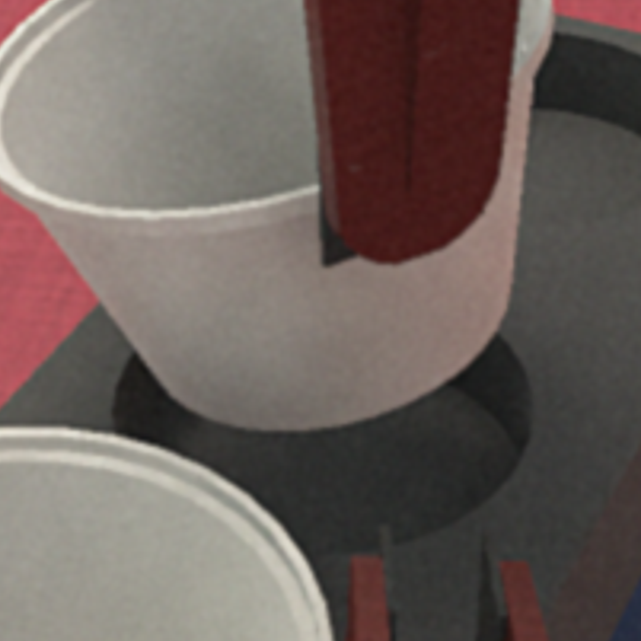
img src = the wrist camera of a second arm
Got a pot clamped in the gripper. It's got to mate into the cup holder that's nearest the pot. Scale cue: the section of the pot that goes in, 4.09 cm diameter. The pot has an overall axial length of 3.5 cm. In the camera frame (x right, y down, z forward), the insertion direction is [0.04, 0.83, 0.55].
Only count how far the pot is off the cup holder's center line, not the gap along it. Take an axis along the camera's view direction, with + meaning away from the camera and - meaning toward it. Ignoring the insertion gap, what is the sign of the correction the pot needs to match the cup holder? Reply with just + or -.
+
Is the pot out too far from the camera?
No
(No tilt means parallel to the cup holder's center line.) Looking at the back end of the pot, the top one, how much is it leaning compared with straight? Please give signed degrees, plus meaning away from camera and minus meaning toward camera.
+2°
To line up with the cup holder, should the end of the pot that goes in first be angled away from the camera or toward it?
away
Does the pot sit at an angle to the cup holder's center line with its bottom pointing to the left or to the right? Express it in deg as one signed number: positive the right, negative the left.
11
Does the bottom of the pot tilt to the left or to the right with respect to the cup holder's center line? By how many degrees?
Right, 11°
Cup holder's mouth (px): (321, 400)
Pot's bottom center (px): (327, 305)
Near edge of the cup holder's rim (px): (324, 554)
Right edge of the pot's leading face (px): (509, 273)
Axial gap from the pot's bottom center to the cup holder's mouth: 14.7 mm
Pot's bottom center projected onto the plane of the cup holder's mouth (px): (329, 405)
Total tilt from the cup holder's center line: 12°
